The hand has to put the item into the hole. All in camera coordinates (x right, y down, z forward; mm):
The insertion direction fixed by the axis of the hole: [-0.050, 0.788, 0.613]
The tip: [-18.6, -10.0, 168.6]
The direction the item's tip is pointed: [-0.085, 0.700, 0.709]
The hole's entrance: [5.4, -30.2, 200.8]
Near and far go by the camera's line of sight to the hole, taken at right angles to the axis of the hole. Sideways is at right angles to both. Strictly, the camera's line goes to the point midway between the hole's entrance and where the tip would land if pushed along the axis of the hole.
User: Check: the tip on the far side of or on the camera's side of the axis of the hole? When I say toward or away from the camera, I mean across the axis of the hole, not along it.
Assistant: camera's side

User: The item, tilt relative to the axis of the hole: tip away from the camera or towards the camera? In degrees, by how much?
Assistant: 7° away

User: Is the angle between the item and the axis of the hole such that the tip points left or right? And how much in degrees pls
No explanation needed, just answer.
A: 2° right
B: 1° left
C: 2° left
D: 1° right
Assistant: C

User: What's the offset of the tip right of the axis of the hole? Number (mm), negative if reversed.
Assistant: -24.6
